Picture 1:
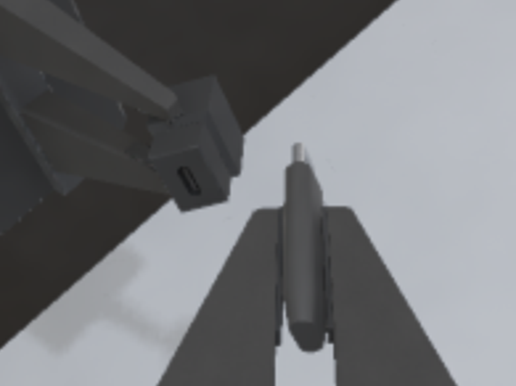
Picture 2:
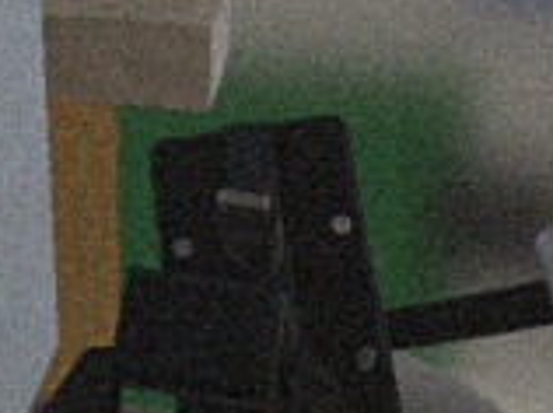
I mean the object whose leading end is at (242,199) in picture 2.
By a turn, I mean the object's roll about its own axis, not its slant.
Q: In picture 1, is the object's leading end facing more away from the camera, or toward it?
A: Away

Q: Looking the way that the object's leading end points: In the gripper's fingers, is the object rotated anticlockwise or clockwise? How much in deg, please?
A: 18.9° anticlockwise

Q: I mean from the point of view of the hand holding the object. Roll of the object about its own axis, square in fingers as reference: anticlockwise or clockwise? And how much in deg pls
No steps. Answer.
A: 18.9° anticlockwise
